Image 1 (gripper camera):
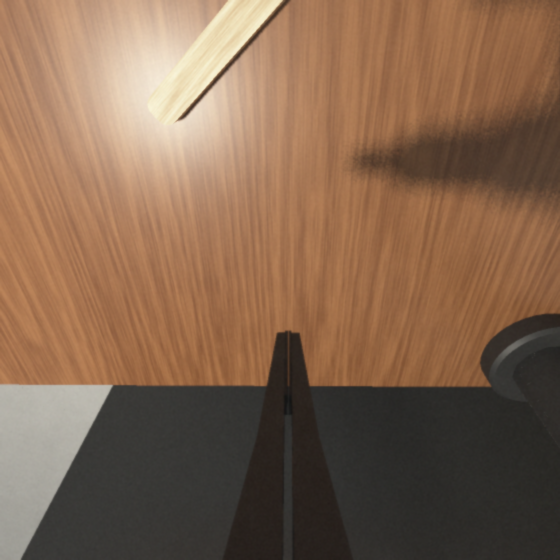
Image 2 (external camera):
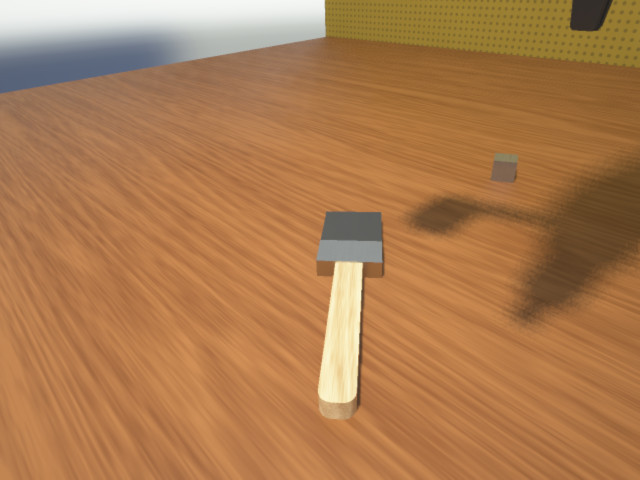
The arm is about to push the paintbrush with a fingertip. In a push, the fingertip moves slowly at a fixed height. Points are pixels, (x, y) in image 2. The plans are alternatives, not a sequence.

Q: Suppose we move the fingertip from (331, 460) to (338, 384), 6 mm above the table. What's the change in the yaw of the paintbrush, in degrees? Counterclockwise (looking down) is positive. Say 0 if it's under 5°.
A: 0

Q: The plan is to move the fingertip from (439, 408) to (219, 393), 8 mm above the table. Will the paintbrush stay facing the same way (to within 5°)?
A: No.

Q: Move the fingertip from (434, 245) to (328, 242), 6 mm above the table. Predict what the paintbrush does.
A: It slides, and turns counterclockwise by about 25° (seen from above).
